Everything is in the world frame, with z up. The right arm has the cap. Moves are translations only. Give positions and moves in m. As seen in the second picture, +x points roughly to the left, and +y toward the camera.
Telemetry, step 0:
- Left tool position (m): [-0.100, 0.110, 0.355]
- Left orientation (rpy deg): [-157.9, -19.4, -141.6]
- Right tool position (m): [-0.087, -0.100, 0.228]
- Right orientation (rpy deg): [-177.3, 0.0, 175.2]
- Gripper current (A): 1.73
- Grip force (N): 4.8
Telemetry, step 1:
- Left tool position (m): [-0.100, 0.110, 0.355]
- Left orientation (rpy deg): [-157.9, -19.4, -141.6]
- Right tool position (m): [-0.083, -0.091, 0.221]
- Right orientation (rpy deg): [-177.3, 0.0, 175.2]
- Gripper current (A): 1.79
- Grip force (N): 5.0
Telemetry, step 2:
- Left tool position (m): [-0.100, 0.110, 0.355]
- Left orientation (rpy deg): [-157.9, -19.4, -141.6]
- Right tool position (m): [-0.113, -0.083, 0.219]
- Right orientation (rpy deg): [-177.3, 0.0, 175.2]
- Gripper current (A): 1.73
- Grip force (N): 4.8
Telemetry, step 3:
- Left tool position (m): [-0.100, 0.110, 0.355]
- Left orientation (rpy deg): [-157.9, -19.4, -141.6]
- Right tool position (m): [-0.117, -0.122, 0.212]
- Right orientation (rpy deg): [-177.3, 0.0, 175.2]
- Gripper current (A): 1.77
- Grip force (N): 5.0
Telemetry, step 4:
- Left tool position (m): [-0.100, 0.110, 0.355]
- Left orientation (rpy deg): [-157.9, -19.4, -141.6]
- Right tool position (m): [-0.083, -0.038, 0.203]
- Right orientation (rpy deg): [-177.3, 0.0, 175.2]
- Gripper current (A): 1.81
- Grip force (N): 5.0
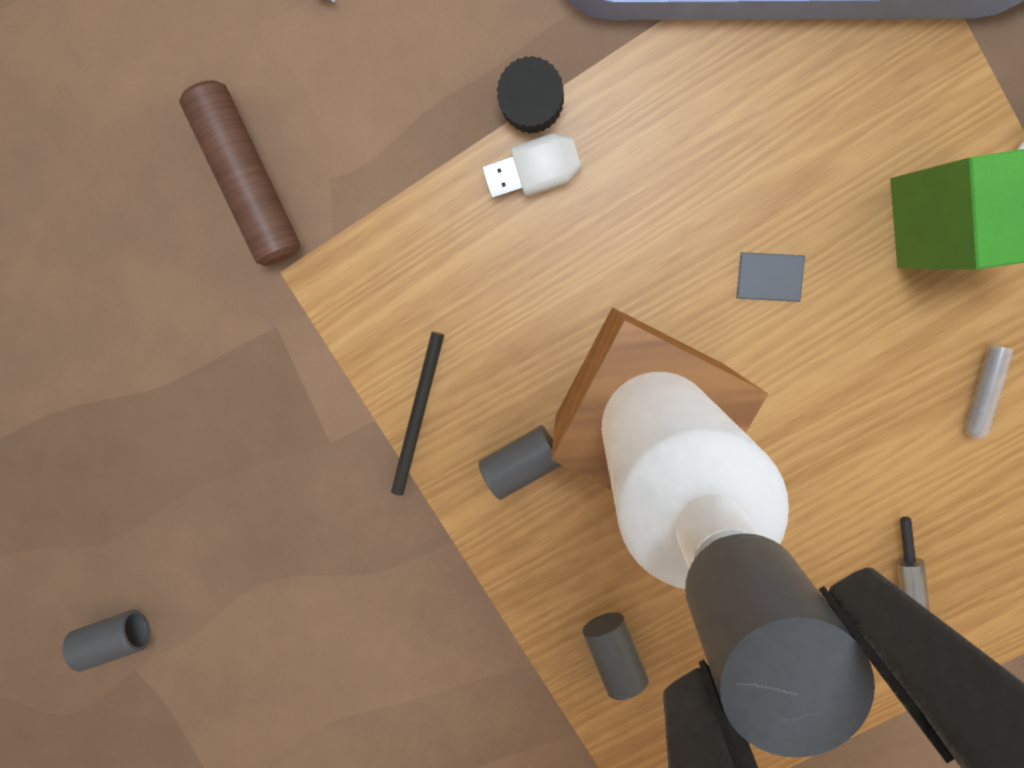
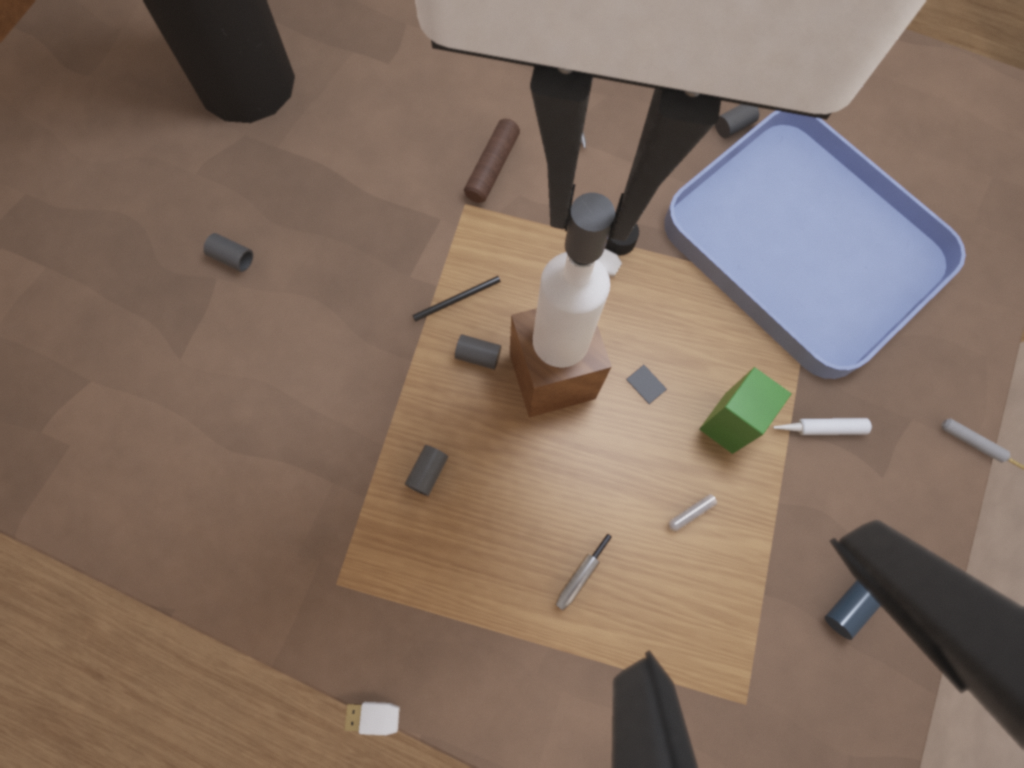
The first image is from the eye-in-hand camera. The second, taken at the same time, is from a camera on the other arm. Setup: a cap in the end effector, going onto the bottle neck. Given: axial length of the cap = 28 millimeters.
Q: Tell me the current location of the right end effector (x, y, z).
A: [-0.083, -0.038, 0.203]
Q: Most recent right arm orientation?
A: [-177.3, 0.0, 175.2]
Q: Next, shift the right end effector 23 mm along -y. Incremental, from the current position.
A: [0.000, -0.023, 0.000]
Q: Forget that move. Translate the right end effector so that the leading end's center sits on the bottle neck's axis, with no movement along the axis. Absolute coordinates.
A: [-0.083, -0.038, 0.203]
